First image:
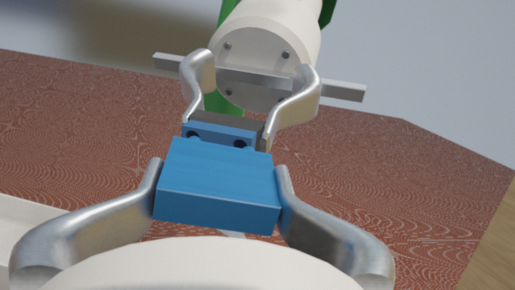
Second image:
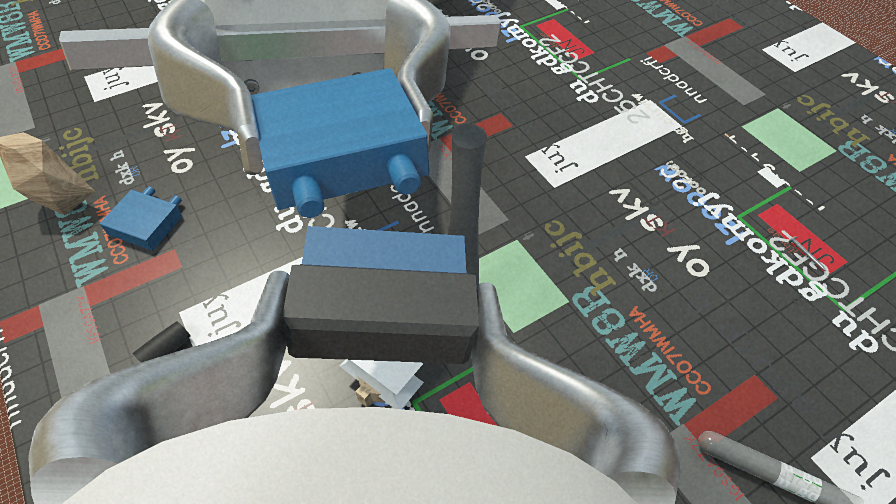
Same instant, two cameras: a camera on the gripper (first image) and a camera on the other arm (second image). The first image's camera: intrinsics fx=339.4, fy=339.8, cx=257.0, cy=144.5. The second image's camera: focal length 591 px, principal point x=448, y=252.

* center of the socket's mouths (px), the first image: x=215, y=142
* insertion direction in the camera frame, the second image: [0.03, 0.78, -0.63]
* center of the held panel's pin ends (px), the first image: x=221, y=146
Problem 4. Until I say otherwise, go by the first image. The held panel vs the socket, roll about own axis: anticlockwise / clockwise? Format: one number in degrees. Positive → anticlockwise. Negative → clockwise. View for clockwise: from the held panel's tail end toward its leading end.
-8
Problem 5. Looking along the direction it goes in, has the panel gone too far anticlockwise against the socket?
No
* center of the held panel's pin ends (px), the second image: x=361, y=197
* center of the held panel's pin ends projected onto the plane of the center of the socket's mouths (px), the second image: x=357, y=235
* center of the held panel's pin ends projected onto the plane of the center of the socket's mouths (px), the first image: x=229, y=138
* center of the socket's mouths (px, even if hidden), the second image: x=386, y=246
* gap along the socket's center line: 10.7 mm
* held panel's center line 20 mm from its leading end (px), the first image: x=219, y=174
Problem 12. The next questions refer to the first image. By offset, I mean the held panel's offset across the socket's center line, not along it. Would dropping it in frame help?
Yes
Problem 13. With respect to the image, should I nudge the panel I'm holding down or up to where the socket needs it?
down
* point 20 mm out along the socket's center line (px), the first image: x=198, y=160
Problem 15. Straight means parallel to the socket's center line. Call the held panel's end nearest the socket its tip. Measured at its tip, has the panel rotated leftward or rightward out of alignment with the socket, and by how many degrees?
Leftward, 16°
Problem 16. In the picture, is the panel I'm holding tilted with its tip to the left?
Yes
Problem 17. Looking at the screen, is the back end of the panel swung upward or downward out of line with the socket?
downward
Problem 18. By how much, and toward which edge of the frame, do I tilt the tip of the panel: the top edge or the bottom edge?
9° toward the bottom edge
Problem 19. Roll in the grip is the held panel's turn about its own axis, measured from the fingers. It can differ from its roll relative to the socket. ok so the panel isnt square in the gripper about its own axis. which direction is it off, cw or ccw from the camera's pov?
cw
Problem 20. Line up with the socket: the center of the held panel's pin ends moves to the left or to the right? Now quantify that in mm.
6.3 mm left
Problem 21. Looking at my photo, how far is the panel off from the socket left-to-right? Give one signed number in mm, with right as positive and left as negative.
+6.3 mm
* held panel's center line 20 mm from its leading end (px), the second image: x=342, y=145
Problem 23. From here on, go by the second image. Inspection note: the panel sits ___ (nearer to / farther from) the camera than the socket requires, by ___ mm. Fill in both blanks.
Nearer to, 3.1 mm
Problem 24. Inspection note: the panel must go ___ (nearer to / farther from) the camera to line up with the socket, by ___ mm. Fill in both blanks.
Farther from, 3.1 mm
